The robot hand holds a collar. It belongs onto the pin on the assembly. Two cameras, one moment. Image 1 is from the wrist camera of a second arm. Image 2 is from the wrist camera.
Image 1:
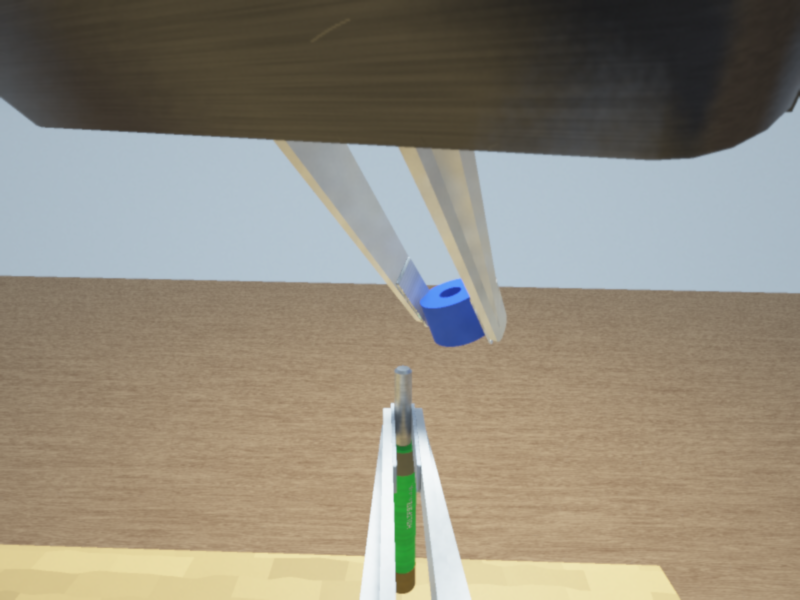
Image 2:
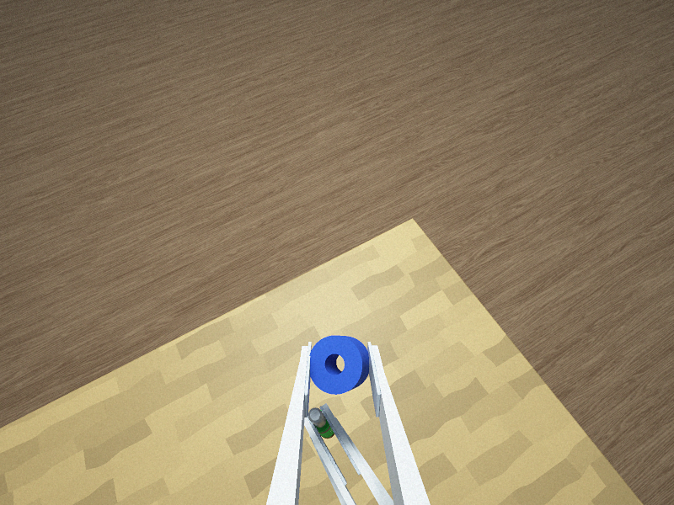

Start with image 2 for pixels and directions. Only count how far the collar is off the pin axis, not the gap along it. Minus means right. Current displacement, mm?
-14 mm

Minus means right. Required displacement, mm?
14 mm

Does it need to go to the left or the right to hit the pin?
left

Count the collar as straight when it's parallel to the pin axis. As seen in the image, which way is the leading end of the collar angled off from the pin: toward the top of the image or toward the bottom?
top

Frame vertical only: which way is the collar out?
Toward the top

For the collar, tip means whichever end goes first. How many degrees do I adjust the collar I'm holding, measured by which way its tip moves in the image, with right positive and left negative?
-15°

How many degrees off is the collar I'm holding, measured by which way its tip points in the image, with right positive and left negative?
15°

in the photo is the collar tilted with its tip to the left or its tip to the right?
right
